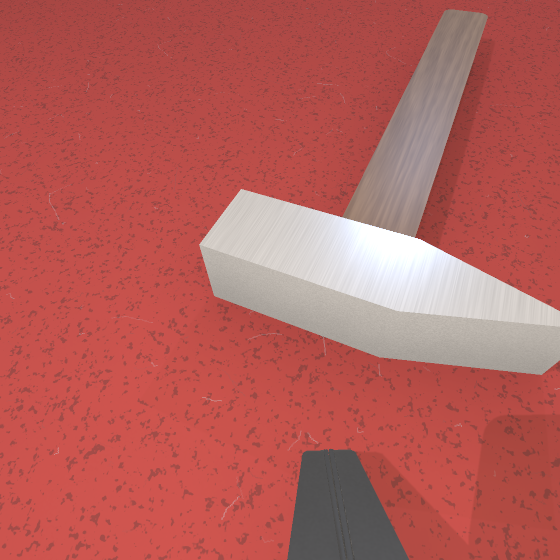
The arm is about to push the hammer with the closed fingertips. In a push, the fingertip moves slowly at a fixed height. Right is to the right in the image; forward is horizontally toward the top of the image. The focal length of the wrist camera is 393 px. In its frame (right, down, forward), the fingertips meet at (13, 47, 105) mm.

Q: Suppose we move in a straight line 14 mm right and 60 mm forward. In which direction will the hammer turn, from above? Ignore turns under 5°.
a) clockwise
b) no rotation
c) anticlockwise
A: b

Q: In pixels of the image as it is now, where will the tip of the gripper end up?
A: (353, 276)
